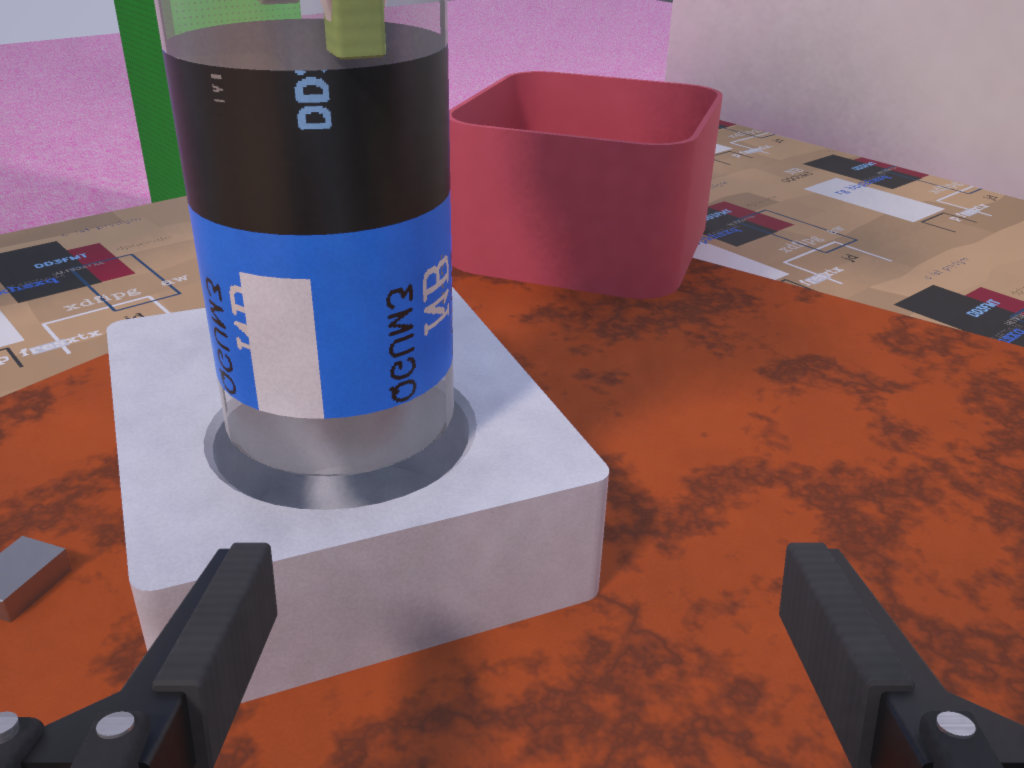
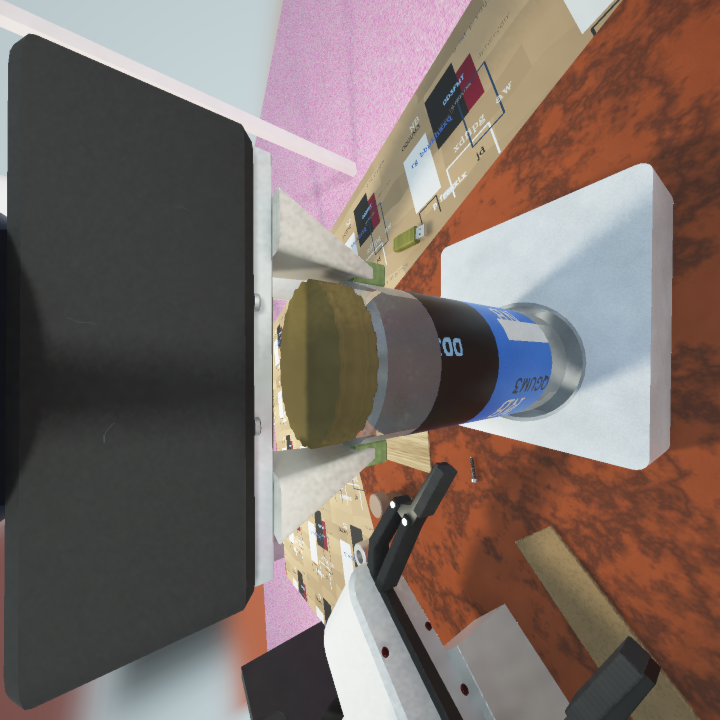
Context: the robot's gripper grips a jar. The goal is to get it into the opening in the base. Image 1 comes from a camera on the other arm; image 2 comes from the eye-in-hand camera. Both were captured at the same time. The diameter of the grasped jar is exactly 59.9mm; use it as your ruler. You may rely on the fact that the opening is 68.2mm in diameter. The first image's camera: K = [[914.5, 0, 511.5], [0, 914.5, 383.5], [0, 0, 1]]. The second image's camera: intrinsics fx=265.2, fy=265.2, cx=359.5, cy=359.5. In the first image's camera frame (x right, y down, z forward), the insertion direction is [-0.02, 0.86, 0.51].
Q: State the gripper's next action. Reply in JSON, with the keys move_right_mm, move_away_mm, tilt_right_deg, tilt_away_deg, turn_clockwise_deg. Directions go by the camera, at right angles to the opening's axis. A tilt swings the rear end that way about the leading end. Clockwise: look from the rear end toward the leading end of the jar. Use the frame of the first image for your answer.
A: {"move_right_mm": 0.0, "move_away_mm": 0.0, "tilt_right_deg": 0, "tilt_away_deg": 0, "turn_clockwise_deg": 0}
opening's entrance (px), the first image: (343,426)
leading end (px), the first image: (342,414)
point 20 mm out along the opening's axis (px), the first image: (337,361)
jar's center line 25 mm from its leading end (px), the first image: (334,331)
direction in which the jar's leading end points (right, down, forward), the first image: [-0.02, 0.86, 0.51]
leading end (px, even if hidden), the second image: (509,361)
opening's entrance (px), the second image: (512,361)
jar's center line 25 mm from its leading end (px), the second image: (484,362)
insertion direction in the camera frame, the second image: [0.85, 0.00, 0.53]
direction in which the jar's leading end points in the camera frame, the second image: [0.85, 0.00, 0.53]
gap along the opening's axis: 3.8 mm
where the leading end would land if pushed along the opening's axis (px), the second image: (512,361)
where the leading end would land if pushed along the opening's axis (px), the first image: (343,426)
